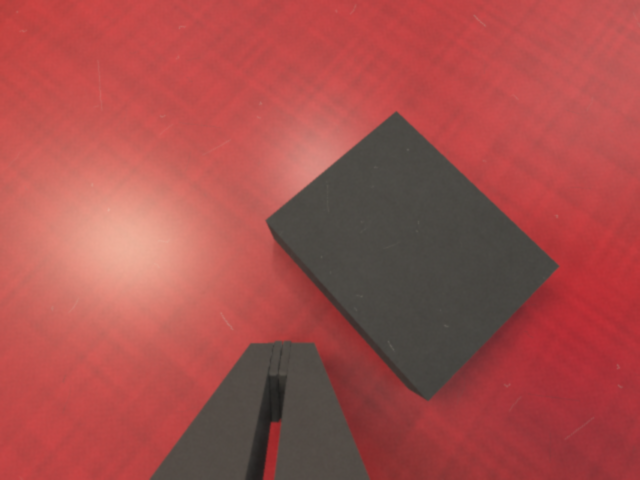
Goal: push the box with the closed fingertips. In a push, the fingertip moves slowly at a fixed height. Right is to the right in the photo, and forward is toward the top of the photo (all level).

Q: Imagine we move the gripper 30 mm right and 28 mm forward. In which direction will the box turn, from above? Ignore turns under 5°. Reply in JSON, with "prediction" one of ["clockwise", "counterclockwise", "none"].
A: {"prediction": "none"}
